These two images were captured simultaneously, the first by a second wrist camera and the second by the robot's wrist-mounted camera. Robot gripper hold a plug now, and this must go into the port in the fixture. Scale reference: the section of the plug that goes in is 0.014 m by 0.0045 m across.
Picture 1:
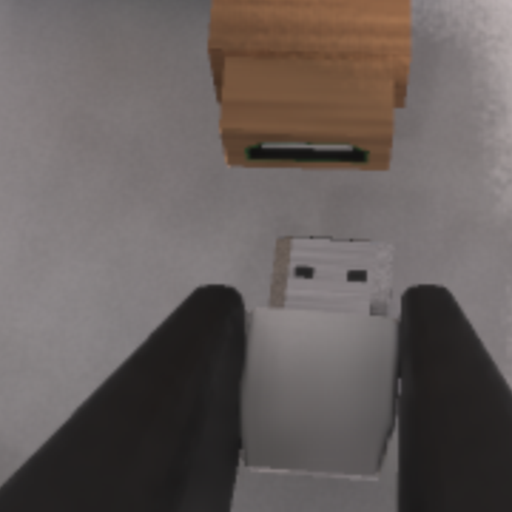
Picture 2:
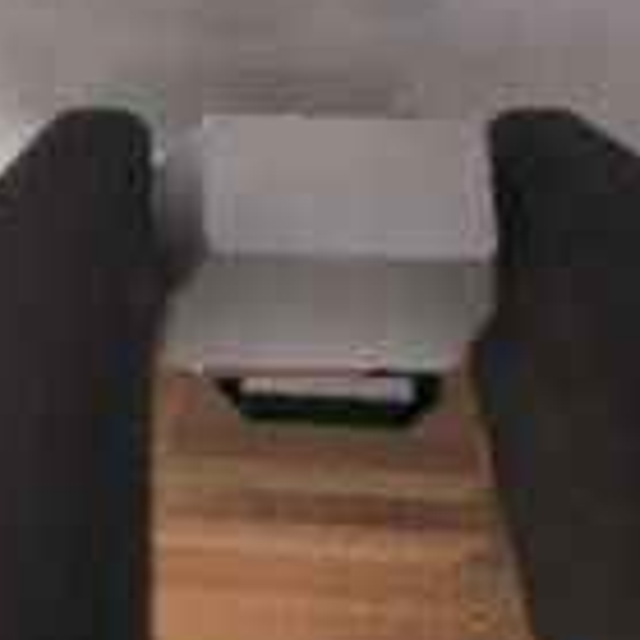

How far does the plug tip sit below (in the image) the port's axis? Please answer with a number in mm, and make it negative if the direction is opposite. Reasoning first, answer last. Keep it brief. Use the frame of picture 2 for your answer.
Leading end at [280, 341], port at [328, 382]
Gap along the axis ≈ 11.5 mm
Pushed straight in, it lands at [270, 376]
Its miss has a component of 6.0 px toward the top of the picture
Scale that way ≈ 15.62 px/mm
Offset = 6.0 / 15.62 = 0.4 mm
Answer: -0.4

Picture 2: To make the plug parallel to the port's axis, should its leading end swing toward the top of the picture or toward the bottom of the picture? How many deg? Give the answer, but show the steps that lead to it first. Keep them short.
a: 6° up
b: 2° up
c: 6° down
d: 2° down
Leading end at [280, 341]
20 mm back along its center line: [330, 227]
If it were straight, that would be at [304, 264]
The difference has a component of 38.0 px toward the top of the picture
At about 19.2 px/mm, that's 38.0 / 19.2 = 2.0 mm
Its tail end leans asin(2.0 / 20) = 6° that way, so its leading end points toward the bottom of the picture
Answer: a

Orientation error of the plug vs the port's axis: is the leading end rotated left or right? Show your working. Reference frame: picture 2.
Leading end at [280, 341]
20 mm back along its center line: [330, 227]
If it were straight, that would be at [304, 264]
The difference has a component of 27.6 px right
At about 19.22 px/mm, that's 27.6 / 19.22 = 1.4 mm
Its tail end leans asin(1.4 / 20) = 4° that way, so its leading end points left
Answer: Left

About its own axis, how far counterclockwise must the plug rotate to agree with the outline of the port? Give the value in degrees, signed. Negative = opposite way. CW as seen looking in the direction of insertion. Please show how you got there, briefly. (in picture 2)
Across its leading end, its midline runs from [166, 339] to [394, 343]
Matched to the port, that would run from [166, 332] to [395, 350]
So it's rolled about 3° counterclockwise
Answer: -3

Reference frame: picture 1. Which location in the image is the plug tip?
[335, 242]

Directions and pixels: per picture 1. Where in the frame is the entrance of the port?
[307, 152]

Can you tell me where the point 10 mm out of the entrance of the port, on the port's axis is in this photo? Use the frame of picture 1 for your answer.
[303, 229]

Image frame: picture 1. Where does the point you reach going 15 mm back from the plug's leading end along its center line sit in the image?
[322, 371]

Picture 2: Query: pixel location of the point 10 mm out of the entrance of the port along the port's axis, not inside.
[342, 352]

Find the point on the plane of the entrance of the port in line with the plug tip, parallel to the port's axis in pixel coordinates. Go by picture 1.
[338, 153]
